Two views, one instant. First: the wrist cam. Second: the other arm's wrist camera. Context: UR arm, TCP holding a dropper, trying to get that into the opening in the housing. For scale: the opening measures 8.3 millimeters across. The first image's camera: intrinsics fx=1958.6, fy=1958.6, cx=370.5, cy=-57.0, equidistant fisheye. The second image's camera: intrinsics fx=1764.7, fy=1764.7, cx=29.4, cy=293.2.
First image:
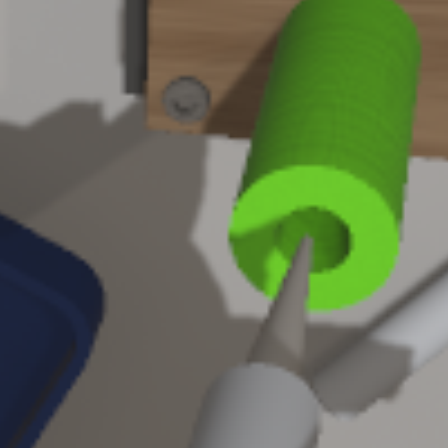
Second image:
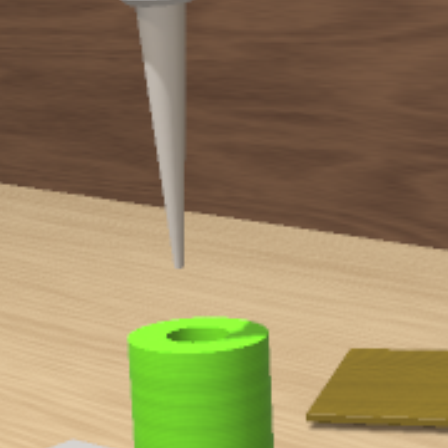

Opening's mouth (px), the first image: (313, 240)
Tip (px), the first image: (306, 241)
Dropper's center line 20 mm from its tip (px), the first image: (282, 335)
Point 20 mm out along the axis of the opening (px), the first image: (293, 345)
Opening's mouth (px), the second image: (197, 334)
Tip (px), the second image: (179, 266)
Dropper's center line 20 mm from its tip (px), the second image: (168, 111)
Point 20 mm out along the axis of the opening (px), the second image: (189, 182)
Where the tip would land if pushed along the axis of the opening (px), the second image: (183, 347)
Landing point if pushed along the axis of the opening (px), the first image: (316, 189)

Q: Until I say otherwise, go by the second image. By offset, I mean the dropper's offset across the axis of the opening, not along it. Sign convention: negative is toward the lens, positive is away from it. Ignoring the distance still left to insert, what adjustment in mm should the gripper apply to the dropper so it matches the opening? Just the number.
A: 5.9

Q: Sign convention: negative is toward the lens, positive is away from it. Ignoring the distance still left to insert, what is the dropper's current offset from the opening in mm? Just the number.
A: -5.9

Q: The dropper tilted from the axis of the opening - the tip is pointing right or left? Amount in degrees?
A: 1 degree right

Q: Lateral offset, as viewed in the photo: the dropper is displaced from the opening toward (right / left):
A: Left

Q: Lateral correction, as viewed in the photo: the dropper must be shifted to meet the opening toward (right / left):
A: Right

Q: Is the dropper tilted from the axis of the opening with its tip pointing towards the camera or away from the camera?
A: Away
